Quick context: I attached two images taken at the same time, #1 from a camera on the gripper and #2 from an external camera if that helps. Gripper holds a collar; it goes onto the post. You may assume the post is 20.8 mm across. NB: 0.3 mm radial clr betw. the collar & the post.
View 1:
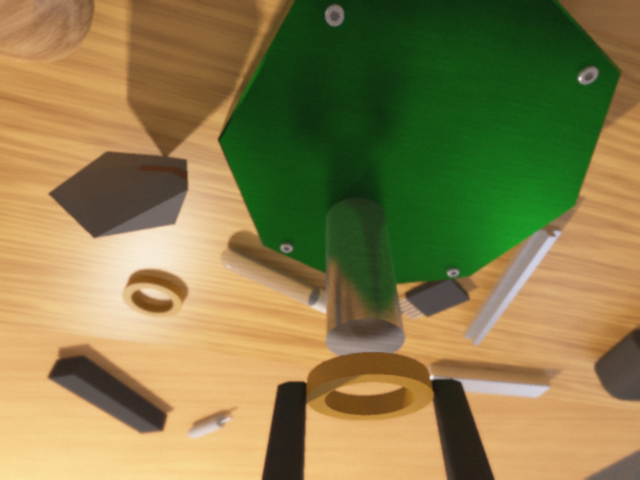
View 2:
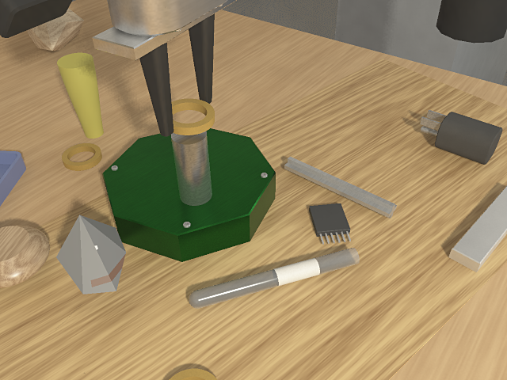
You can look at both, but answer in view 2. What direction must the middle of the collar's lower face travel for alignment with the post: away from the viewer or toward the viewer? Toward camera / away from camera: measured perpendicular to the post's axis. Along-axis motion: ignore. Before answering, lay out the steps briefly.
View 2: leading end at (188, 120), post at (188, 134)
View 1: leading end at (367, 378), post at (365, 340)
Let g be the gap along the axis, d the offset away from view 2's camera, and s the offset to the right in view 2
s ≈ 0.7 mm
In view 2 it looks 7.8 mm out along the axis: 0.83 g + 0.55 d = 7.8
In view 1 it looks 9.0 mm out along the axis: 0.86 g - 0.3 d + 0.41 s = 9.0
Solving: g = 9.9 mm, d = -0.7 mm
Final answer: away

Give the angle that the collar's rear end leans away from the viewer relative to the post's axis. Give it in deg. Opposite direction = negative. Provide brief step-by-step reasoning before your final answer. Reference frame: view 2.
If it were straight, the collar would be seen about 58° from end-on
It's seen about 56° from end-on
Its rear end leans 58 - 56 = 2° toward the viewer, so its leading end points away from the viewer
Final answer: -2

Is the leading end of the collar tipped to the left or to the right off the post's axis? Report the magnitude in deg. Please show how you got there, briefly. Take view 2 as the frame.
Leading end at (188, 120)
10 mm back along its center line: (187, 105)
If it were straight, that would be at (186, 105)
The difference has a component of 0.8 px to the right
At about 1.81 px/mm, that's 0.8 / 1.81 = 0.4 mm
Its rear end leans asin(0.4 / 10) = 2° that way, so its leading end points to the left
Final answer: 2° left
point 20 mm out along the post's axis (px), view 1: (371, 419)
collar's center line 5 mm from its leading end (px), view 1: (369, 399)
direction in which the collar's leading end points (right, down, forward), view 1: [0.00, -0.74, 0.67]
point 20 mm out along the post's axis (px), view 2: (185, 104)
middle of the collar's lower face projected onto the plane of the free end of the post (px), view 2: (190, 134)
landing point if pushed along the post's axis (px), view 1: (364, 342)
